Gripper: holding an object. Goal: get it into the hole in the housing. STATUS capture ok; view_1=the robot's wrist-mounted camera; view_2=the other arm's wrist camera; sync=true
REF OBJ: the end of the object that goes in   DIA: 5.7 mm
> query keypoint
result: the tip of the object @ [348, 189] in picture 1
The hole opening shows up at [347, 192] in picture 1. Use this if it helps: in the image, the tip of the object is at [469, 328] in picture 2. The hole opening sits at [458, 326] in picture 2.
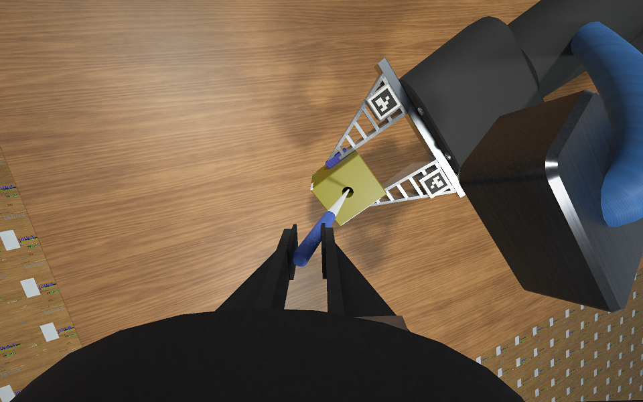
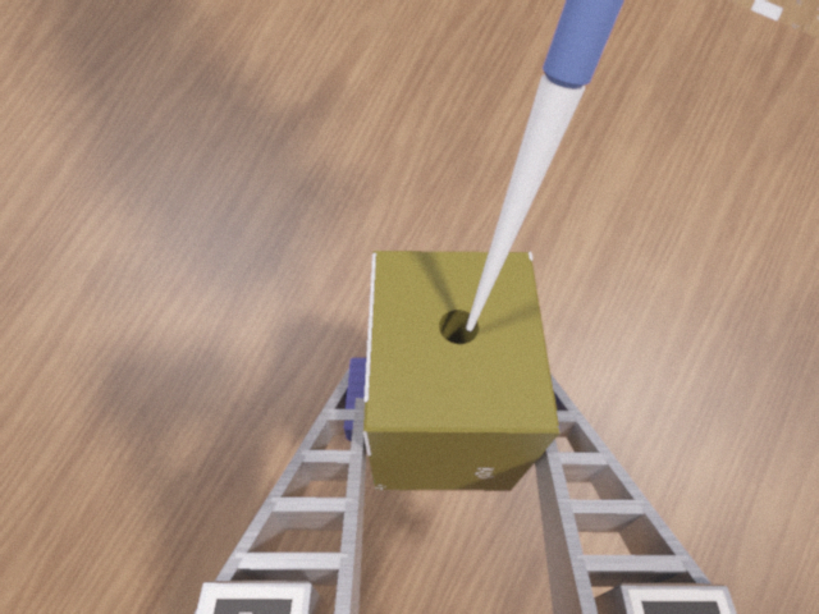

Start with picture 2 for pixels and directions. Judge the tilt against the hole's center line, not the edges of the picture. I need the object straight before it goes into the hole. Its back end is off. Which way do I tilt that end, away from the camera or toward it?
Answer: Toward the camera.

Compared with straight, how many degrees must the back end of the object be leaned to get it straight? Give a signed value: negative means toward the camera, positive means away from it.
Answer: -16°

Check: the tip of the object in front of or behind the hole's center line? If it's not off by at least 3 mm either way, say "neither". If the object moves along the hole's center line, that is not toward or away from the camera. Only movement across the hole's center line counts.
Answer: neither

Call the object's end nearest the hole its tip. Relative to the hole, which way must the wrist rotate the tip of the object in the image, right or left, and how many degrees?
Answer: Right, 6 degrees

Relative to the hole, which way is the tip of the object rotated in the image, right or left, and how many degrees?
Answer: Left, 6 degrees
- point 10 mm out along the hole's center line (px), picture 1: [349, 196]
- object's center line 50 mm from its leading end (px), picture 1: [327, 219]
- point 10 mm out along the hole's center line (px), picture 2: [464, 299]
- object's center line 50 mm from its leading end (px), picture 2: [575, 50]
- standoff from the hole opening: 2.4 mm
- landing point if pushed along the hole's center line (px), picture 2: [468, 334]
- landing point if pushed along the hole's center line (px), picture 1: [348, 188]
